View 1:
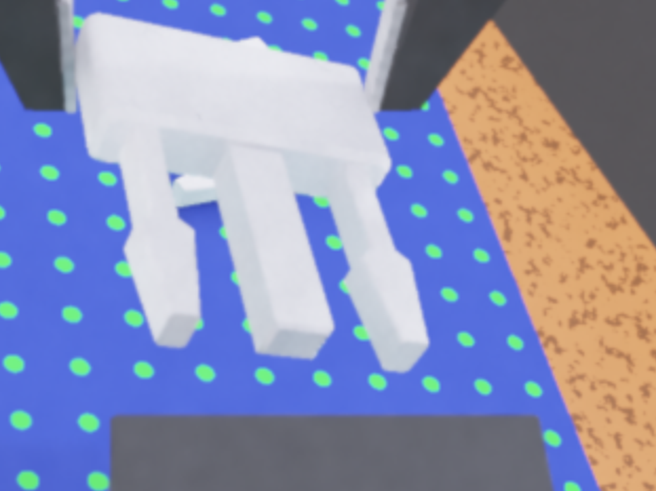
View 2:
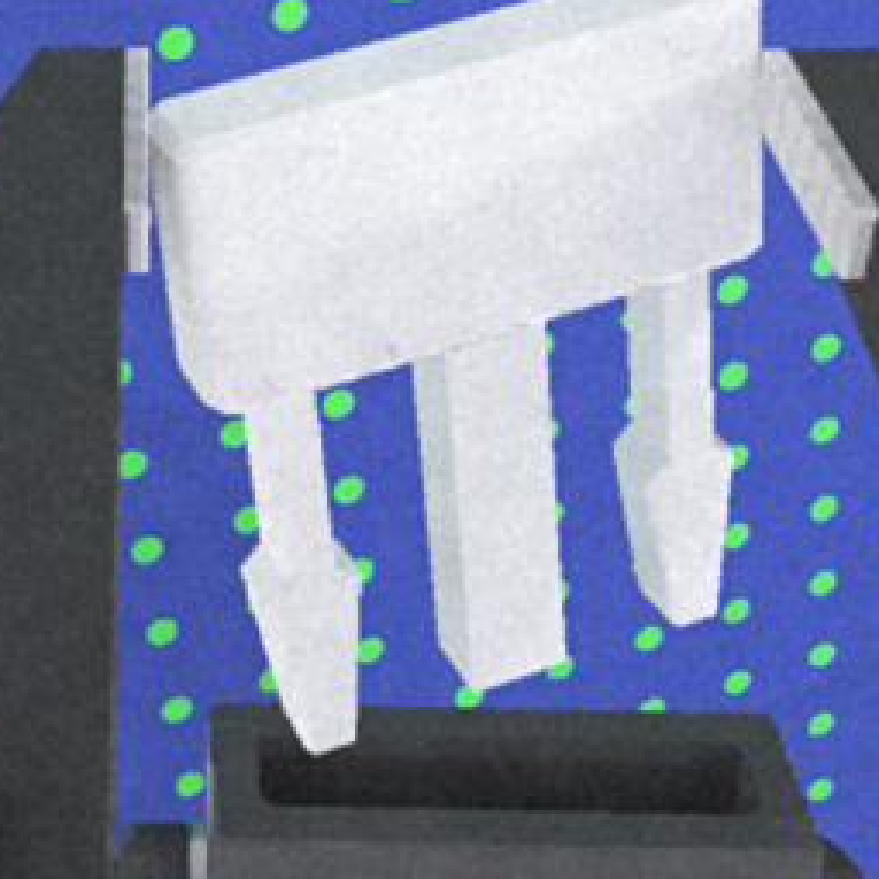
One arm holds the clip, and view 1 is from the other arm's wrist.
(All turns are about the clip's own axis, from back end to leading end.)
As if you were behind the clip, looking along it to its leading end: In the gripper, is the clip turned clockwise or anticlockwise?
anticlockwise
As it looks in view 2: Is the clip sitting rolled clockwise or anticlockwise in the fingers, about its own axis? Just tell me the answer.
anticlockwise
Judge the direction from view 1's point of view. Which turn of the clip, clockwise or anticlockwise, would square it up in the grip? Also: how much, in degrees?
19° anticlockwise
